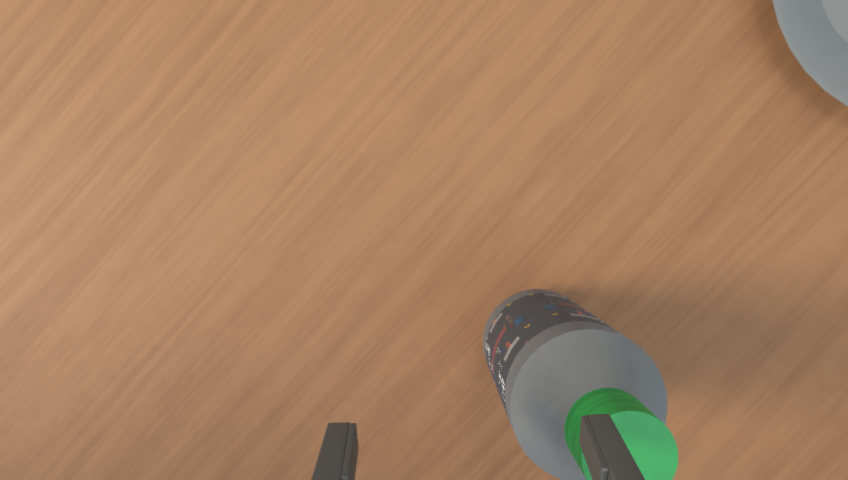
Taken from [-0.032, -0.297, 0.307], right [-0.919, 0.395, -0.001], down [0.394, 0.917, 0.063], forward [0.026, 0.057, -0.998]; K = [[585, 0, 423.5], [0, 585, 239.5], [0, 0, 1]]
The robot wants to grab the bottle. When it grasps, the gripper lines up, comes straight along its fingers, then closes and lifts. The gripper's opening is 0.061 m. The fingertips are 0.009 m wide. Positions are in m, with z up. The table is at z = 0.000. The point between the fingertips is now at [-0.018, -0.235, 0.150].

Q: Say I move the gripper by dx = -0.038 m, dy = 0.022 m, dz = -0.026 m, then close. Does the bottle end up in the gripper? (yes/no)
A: yes

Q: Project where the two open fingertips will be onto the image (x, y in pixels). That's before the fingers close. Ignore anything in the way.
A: [505, 419] and [696, 413]

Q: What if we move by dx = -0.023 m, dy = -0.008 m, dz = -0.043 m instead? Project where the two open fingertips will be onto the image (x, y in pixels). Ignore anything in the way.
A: [422, 341] and [598, 335]
